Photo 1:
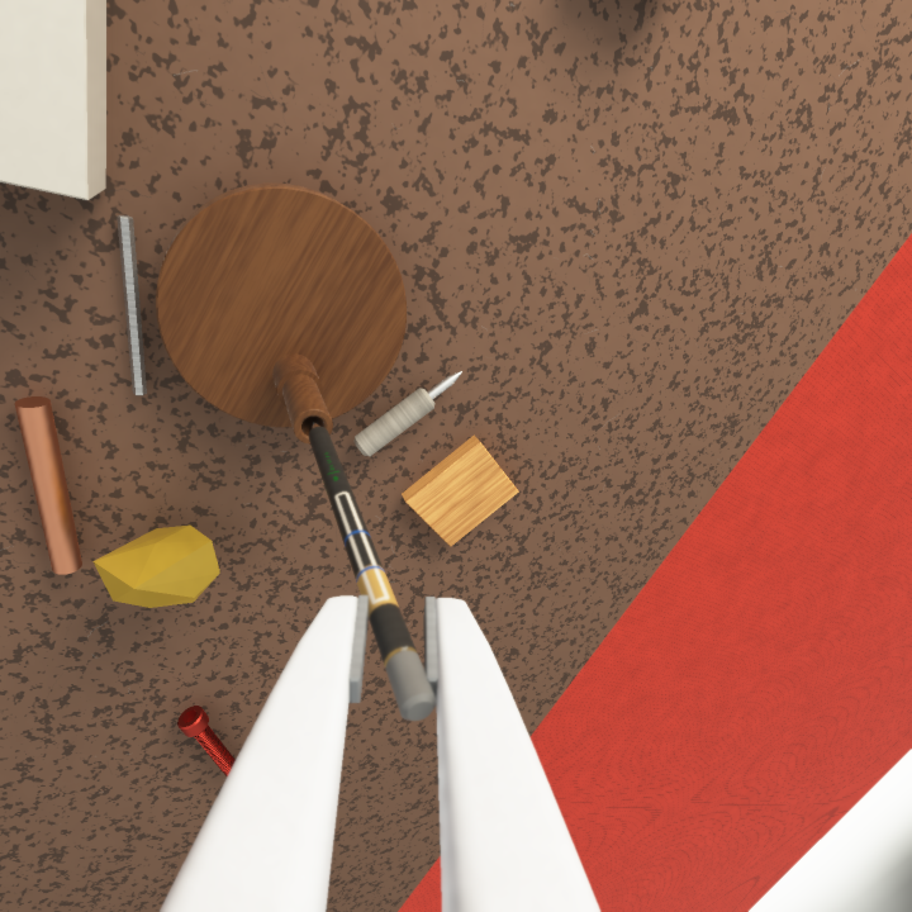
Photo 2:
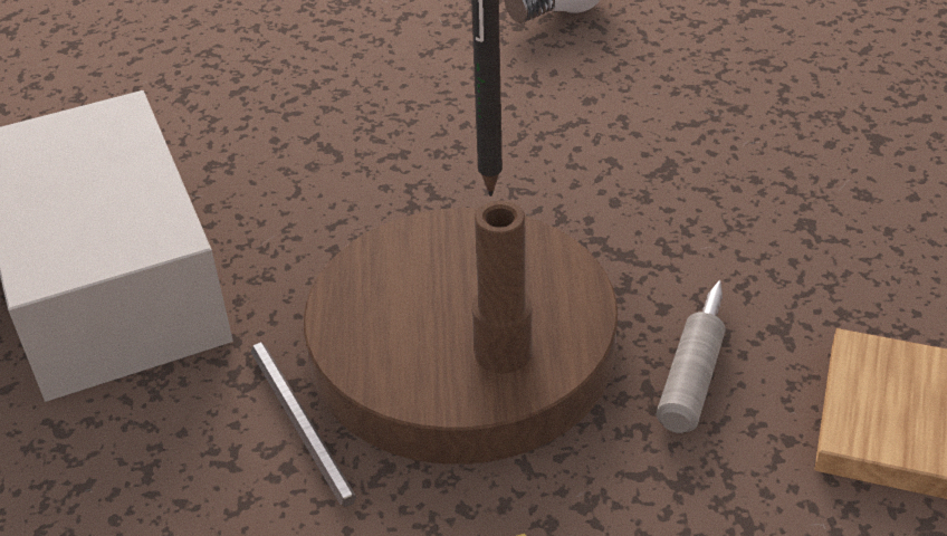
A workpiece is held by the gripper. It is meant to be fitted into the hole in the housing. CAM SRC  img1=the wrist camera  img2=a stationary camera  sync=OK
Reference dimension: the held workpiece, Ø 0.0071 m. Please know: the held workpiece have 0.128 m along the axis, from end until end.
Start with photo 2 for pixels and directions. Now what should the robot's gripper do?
Move the workpiece 0.25 cm to the right and 0.31 cm nearer to the camera. Then guide it straight in.

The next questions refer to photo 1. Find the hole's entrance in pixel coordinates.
(313, 427)

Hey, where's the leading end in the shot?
(314, 423)

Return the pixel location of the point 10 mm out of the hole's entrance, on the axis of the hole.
(317, 439)

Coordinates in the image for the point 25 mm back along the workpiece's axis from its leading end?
(326, 455)

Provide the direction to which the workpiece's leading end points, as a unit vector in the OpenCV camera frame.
[-0.35, -0.46, 0.81]

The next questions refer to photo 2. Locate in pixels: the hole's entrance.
(499, 215)

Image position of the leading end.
(490, 196)

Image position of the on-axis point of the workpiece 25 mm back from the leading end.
(488, 126)

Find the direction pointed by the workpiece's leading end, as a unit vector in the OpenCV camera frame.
[0.03, 0.73, 0.68]

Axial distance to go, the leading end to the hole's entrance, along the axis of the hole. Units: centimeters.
0.50 cm

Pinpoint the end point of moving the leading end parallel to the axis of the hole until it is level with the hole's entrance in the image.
(491, 209)

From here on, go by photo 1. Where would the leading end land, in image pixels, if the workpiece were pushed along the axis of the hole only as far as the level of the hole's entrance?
(312, 417)

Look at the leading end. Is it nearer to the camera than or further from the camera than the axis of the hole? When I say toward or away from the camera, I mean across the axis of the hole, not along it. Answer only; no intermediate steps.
nearer
